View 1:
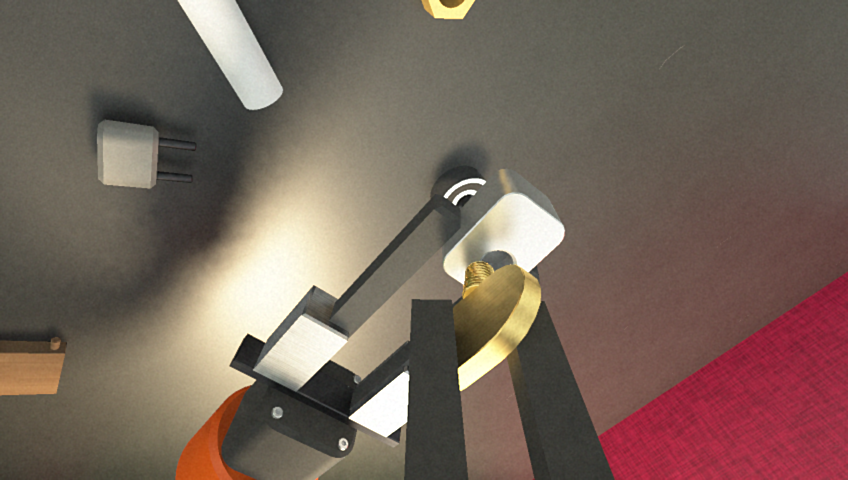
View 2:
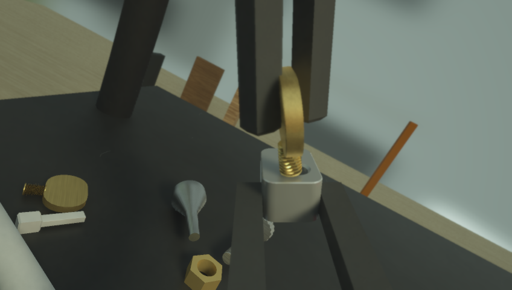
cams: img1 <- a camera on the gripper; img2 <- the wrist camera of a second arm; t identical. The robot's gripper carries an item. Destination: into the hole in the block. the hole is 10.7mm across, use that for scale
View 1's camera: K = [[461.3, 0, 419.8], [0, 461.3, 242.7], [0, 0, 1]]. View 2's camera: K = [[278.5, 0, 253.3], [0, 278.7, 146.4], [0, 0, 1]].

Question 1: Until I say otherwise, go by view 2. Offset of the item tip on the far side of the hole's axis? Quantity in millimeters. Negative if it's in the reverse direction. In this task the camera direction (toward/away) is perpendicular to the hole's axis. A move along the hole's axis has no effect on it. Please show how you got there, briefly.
View 2: tip at (290, 171), hole at (296, 168)
View 1: tip at (479, 273), hole at (497, 265)
Let g be the gap along the axis, d the offset away from view 2's camera, and s the offset to the right in view 2
s ≈ -2.5 mm
In view 2 it looks -1.5 mm out along the axis: 0.89 g + 0.45 d = -1.5
In view 1 it looks -6.3 mm across the axis (right is positive): 0.89 d + 0.45 s = -6.3
Solving: g = 1.3 mm, d = -5.8 mm
=> -5.8

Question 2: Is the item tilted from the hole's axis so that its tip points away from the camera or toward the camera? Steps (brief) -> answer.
Tip at (290, 171)
30 mm back along its center line: (286, 106)
If it were straight, that would be at (294, 104)
The difference has a component of 1.7 px toward the camera
At about 0.62 px/mm, that's 1.7 / 0.62 = 2.7 mm
Its rear end leans asin(2.7 / 30) = 5° that way, so its tip points away from the camera
=> away

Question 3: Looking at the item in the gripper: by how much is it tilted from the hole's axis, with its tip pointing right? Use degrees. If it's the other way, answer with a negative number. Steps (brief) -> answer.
Tip at (290, 171)
30 mm back along its center line: (286, 106)
If it were straight, that would be at (294, 104)
The difference has a component of 7.3 px left
At about 2.56 px/mm, that's 7.3 / 2.56 = 2.9 mm
Its rear end leans asin(2.9 / 30) = 6° that way, so its tip points right
=> 6
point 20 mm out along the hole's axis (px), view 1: (506, 302)
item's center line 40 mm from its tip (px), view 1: (474, 358)
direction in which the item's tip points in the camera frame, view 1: [0.14, -0.50, 0.86]
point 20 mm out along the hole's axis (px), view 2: (299, 126)
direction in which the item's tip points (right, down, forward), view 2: [0.11, 0.89, 0.45]
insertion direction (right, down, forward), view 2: [0.00, 0.92, 0.38]
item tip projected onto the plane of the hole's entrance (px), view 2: (290, 173)
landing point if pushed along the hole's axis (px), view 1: (479, 270)

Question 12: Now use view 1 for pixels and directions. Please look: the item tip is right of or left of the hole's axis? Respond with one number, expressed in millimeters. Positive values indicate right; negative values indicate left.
-6.3

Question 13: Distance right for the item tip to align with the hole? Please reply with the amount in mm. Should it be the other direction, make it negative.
6.3

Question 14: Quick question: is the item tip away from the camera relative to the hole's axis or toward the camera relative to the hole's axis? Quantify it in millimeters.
away, 0.7 mm
